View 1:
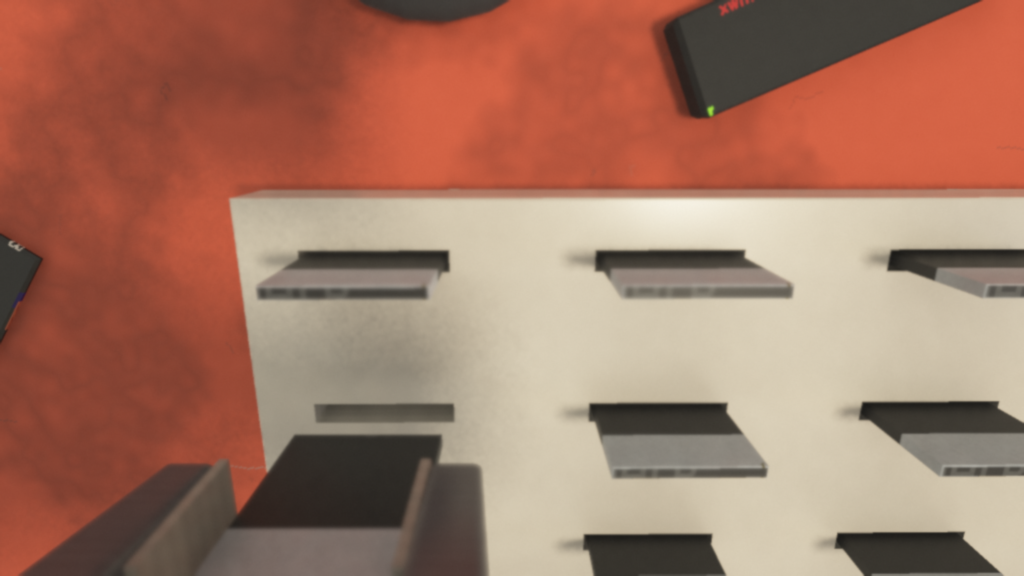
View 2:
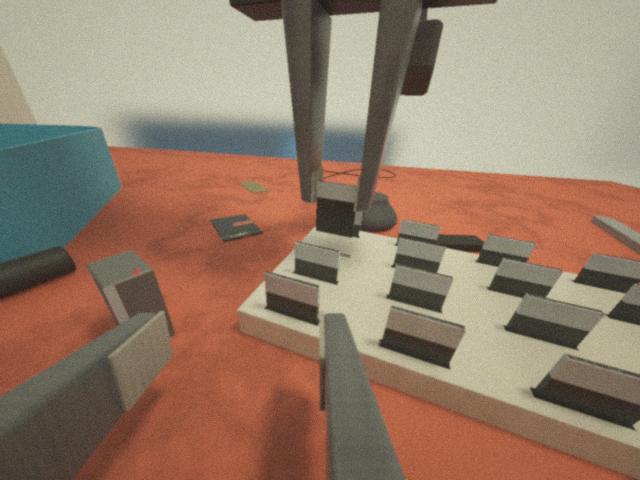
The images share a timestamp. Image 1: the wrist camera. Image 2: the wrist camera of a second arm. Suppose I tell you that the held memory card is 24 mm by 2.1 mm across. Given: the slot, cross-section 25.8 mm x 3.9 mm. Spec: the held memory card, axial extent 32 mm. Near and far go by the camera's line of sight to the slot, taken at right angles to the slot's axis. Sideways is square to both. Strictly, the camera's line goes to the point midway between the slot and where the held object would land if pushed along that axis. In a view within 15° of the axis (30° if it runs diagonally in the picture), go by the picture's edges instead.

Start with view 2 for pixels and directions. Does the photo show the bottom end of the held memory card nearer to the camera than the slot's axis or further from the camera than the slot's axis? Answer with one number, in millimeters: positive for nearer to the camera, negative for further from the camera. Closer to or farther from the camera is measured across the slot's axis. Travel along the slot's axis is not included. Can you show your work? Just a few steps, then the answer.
View 2: leading end at [333, 234], slot at [331, 252]
View 1: leading end at [369, 439], slot at [384, 413]
Let g be the gap along the axis, d the offset away from view 2's camera, and s the offset to the right in view 2
s ≈ 0.6 mm
In view 2 it looks 11.4 mm out along the axis: 0.86 g + 0.51 d = 11.4
In view 1 it looks 4.7 mm out along the axis: 0.51 g - 0.67 d - 0.54 s = 4.7
Solving: g = 12.2 mm, d = 1.8 mm
So: -1.8
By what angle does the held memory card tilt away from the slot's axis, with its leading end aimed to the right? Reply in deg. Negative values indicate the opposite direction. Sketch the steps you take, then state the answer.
Leading end at [333, 234]
30 mm back along its center line: [337, 186]
If it were straight, that would be at [338, 186]
The difference has a component of 0.5 px to the left
At about 1.76 px/mm, that's 0.5 / 1.76 = 0.3 mm
Its rear end leans asin(0.3 / 30) = 1° that way, so its leading end points to the right
So: 1
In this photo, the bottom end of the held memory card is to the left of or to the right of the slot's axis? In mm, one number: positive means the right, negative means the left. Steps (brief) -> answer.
Leading end at [333, 234], slot at [331, 252]
Gap along the axis ≈ 12.2 mm
Pushed straight in, it lands at [332, 250]
Its miss has a component of 0.9 px to the right
Scale that way ≈ 1.54 px/mm
Offset = 0.9 / 1.54 = 0.6 mm
So: 0.6
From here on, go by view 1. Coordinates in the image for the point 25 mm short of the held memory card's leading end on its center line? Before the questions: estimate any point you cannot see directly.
[318, 549]
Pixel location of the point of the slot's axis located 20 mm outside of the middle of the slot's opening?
[357, 478]
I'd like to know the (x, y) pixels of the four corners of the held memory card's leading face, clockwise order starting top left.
[295, 433], [442, 433], [442, 445], [296, 445]
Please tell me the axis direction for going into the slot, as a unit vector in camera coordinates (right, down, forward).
[-0.01, -0.27, 0.96]
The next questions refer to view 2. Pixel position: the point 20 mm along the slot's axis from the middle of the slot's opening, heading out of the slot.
[333, 223]
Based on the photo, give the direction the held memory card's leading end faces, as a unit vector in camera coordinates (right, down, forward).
[-0.05, 0.88, 0.47]
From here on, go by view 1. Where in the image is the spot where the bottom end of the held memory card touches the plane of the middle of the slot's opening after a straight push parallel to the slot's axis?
[384, 404]
